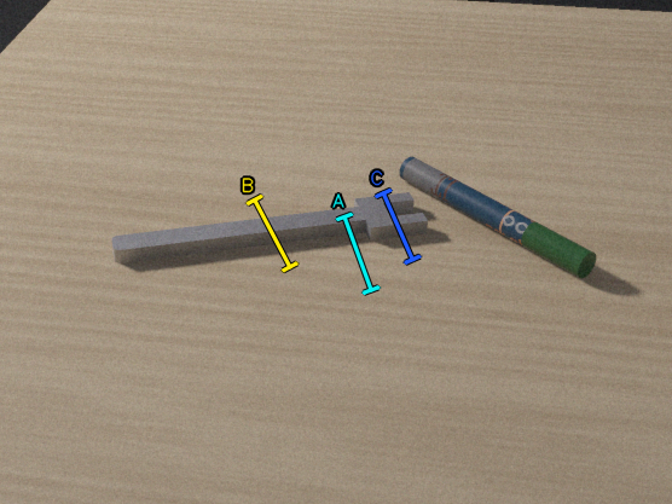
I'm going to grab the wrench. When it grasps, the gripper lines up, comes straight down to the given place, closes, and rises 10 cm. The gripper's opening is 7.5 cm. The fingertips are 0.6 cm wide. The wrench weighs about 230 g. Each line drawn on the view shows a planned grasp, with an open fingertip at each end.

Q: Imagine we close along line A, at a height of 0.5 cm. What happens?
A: A finger hits the wrench on the way in.
